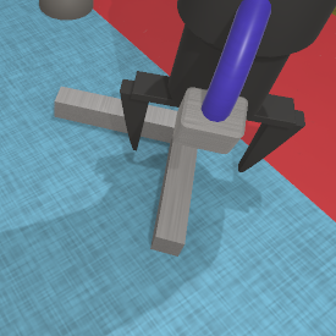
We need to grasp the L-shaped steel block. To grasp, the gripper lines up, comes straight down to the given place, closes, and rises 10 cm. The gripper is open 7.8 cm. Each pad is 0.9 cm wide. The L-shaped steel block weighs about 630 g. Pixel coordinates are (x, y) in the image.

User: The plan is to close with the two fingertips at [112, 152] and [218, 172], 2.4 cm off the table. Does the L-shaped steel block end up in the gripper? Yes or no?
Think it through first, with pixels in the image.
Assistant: Way in: clear.
Between the pads: nothing. They close 0.5 cm short of it.
Answer: No
